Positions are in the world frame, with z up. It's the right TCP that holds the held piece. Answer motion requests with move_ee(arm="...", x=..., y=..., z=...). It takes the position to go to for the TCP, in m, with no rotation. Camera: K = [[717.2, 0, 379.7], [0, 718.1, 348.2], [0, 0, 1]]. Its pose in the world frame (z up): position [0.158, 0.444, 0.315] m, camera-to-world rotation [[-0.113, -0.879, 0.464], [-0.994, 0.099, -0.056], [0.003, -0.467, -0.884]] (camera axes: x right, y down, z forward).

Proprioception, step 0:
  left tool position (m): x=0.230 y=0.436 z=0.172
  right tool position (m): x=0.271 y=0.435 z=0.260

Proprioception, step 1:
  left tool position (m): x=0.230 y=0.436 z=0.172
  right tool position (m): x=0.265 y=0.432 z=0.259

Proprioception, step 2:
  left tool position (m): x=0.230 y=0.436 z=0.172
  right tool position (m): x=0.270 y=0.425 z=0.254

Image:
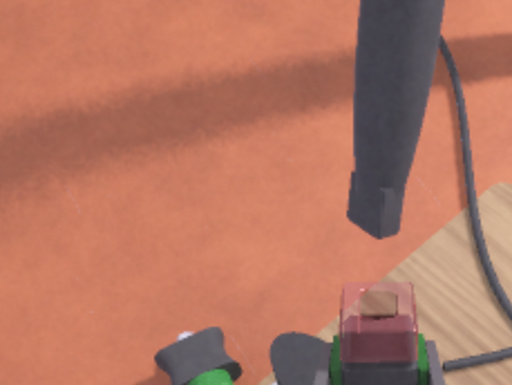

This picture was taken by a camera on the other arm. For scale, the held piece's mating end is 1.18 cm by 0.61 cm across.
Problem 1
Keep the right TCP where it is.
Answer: move_ee(arm="right", x=0.270, y=0.425, z=0.254)
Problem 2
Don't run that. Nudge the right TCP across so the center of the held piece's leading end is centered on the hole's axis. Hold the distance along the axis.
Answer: move_ee(arm="right", x=0.270, y=0.425, z=0.254)
